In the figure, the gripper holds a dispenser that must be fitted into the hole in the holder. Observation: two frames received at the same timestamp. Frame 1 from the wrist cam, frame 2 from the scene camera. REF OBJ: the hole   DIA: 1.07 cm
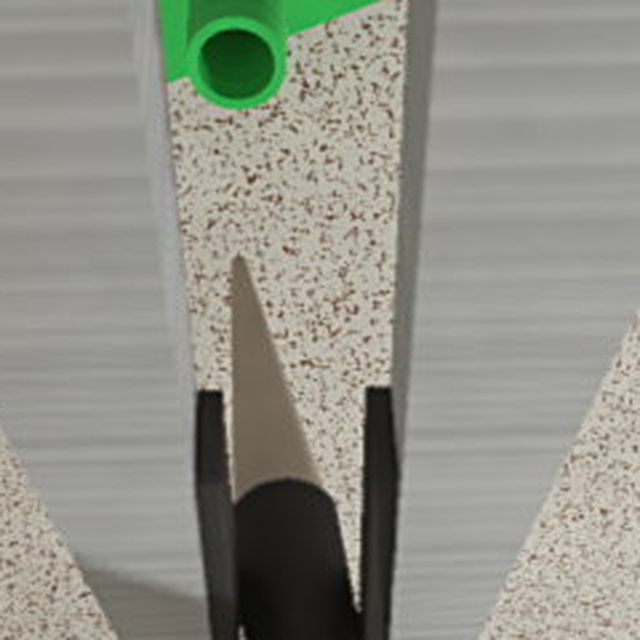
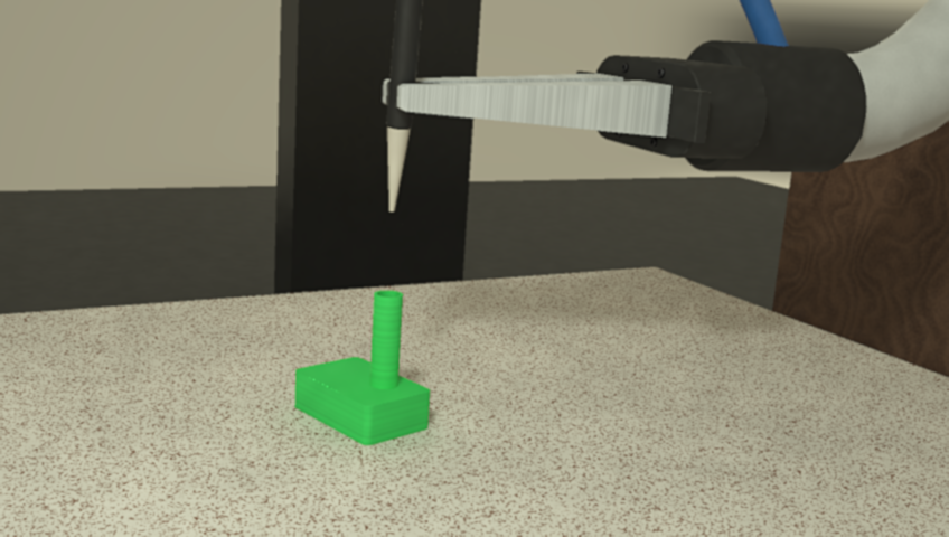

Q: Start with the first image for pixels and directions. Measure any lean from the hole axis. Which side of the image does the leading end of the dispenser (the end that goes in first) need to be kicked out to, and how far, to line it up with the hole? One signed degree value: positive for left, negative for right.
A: -7°
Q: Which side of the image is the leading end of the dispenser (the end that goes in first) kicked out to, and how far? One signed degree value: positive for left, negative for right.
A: 7°
